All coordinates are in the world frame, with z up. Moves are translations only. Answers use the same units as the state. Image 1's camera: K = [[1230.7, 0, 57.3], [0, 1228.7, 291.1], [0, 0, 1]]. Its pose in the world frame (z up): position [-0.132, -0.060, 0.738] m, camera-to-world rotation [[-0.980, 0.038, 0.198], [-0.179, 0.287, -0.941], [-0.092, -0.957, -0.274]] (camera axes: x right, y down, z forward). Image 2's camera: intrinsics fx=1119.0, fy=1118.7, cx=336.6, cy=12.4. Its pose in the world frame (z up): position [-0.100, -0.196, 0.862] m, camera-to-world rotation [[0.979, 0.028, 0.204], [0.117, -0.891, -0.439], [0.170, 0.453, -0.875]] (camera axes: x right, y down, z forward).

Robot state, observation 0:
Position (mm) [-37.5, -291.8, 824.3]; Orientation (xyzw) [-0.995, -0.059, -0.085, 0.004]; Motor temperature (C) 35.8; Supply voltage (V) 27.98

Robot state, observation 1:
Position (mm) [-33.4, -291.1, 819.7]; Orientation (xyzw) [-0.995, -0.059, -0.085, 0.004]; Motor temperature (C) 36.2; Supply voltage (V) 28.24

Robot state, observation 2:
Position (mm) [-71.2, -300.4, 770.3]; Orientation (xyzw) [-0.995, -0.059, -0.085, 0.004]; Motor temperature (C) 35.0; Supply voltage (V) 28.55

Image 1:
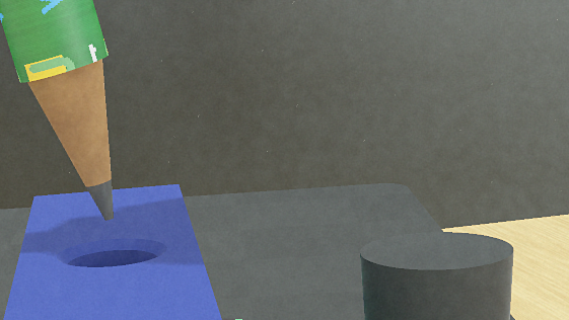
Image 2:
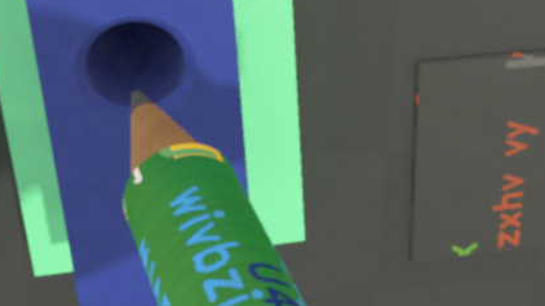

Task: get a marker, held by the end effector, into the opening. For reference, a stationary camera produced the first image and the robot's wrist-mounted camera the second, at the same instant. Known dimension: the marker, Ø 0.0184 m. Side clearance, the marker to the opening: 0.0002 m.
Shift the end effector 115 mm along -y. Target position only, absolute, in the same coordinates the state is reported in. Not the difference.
[-71.2, -415.4, 770.3]
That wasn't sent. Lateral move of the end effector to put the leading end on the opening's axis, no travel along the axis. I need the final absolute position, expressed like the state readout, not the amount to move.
[-71.3, -299.1, 770.3]
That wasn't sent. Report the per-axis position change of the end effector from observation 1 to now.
[-37.8, -9.3, -49.4]
